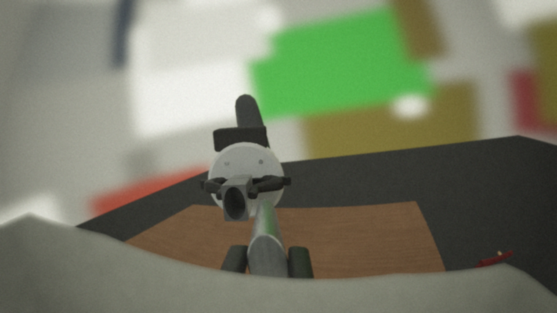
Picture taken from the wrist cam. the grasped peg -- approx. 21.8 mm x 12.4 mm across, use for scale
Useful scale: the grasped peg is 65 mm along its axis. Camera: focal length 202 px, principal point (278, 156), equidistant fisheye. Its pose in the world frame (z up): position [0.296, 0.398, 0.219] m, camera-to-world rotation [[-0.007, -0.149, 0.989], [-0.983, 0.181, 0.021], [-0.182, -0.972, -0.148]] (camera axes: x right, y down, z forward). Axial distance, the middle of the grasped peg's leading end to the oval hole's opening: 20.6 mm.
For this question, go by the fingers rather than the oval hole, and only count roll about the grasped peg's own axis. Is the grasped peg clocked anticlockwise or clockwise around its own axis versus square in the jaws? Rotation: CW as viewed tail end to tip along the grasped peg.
anticlockwise
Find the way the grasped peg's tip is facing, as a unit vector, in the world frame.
[0.98, 0.09, -0.19]
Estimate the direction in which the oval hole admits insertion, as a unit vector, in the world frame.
[1.00, 0.04, -0.07]
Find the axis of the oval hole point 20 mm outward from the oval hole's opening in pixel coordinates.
(228, 213)
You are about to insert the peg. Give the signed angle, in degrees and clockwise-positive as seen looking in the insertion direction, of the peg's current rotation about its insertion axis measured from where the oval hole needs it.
-5°
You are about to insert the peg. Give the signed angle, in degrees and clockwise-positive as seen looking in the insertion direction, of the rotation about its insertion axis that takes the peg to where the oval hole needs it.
+5°
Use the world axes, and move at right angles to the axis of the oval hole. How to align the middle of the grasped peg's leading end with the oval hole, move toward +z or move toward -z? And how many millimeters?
5.9 mm +z
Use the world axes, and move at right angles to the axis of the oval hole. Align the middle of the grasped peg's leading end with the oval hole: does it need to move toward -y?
no
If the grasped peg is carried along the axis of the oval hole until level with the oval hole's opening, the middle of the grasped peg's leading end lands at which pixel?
(267, 206)
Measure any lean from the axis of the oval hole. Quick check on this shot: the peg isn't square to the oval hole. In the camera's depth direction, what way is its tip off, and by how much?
Away from the camera, 8°
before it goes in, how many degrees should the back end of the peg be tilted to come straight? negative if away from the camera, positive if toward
-8°
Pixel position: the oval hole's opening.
(234, 203)
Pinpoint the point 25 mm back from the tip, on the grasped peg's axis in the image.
(267, 228)
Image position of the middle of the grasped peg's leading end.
(266, 216)
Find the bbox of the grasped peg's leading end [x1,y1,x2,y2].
[257, 200, 276, 232]
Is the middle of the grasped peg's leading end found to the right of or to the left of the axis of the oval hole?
right
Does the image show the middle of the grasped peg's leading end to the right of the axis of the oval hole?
yes
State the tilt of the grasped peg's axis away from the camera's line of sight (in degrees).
14
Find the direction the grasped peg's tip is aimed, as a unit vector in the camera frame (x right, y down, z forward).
[-0.06, 0.06, 1.00]
